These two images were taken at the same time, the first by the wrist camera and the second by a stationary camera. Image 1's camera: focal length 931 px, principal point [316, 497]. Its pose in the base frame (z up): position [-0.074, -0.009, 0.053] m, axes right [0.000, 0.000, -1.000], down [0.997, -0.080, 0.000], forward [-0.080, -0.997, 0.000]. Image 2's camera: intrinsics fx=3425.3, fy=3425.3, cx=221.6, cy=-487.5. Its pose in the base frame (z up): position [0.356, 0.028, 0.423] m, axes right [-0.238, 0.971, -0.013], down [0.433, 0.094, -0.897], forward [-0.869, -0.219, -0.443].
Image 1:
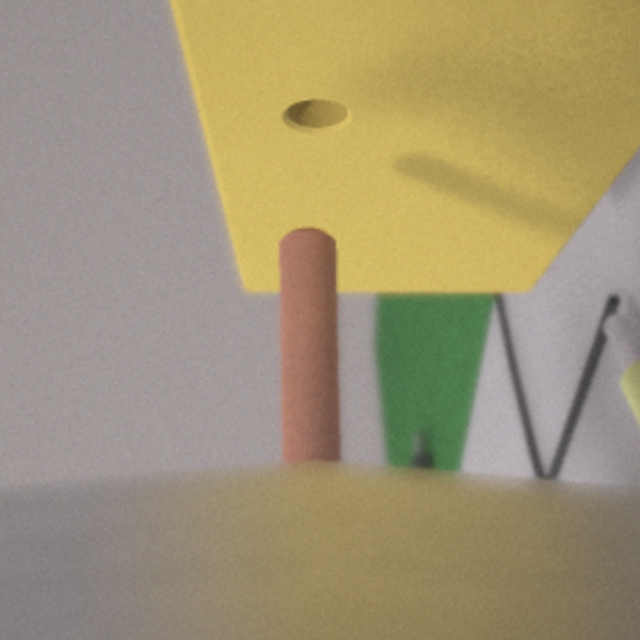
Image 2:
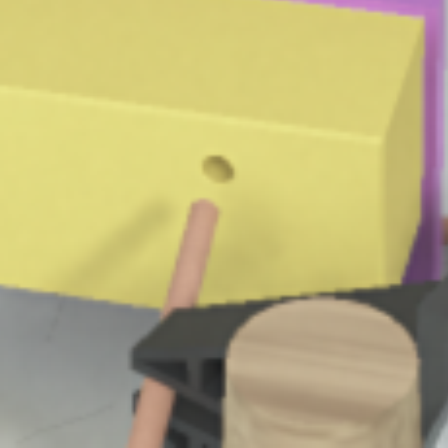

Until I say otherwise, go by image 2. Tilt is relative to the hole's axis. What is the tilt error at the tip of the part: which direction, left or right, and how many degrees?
Left, 5°

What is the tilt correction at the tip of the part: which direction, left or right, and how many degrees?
Right, 5°

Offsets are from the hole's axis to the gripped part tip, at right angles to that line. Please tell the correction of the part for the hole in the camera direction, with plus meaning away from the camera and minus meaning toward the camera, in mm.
+1 mm

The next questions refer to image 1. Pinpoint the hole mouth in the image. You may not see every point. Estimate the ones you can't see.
[317, 117]

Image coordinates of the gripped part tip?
[307, 237]

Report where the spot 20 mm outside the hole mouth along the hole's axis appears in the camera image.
[317, 325]

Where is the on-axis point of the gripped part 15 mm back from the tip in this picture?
[310, 394]

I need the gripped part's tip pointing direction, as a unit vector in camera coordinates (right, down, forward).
[-0.02, -0.99, 0.16]

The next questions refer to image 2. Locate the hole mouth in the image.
[217, 171]

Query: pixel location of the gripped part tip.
[205, 208]

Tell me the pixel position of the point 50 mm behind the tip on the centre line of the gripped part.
[154, 407]

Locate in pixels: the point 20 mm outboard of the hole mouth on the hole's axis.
[189, 241]

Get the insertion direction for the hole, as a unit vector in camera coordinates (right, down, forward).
[0.24, -0.43, 0.87]

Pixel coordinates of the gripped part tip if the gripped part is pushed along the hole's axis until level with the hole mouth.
[221, 167]

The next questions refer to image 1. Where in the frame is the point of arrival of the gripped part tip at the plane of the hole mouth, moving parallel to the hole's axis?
[307, 113]

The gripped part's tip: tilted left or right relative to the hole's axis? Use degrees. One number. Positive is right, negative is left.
-1

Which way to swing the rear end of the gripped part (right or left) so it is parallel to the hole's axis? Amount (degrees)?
left, 1 degree

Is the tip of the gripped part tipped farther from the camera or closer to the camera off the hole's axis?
farther
